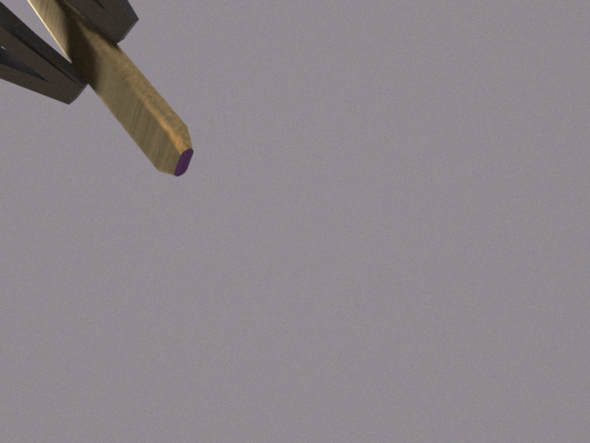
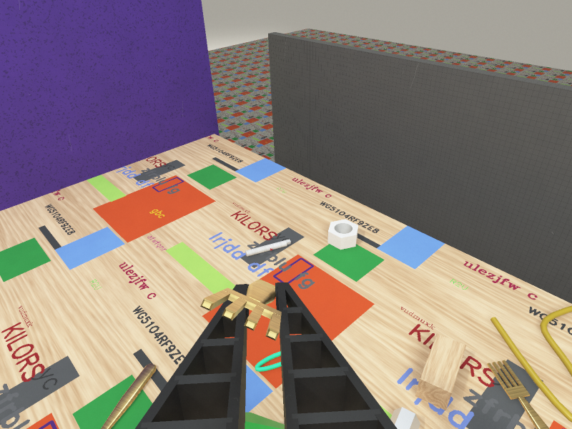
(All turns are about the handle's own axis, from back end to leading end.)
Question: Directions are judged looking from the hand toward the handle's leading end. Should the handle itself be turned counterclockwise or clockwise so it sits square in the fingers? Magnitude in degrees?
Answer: 26° counterclockwise

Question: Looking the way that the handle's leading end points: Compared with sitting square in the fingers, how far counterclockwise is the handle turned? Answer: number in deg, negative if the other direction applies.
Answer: -26

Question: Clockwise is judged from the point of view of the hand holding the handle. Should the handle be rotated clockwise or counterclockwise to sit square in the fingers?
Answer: counterclockwise
